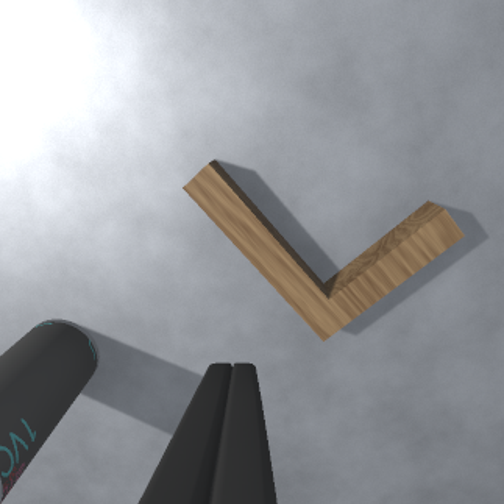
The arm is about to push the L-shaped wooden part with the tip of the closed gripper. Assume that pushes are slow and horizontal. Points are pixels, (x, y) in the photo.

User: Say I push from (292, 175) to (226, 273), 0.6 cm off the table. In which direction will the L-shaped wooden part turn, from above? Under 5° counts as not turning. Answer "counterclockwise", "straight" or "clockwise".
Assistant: counterclockwise
